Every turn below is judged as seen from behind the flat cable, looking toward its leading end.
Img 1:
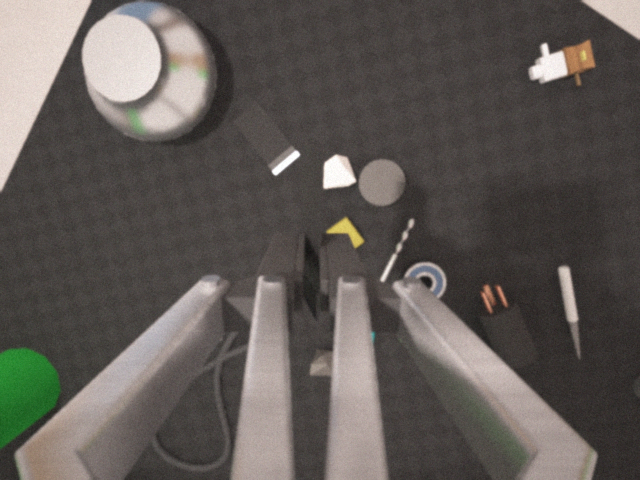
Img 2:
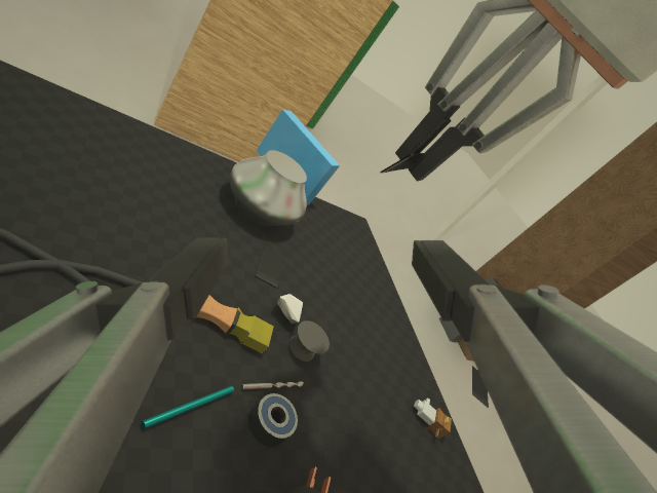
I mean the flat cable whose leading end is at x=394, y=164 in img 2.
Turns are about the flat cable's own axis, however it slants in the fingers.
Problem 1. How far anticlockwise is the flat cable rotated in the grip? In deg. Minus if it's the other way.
+15
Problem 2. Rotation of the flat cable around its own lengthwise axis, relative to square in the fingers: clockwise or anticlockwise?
Anticlockwise
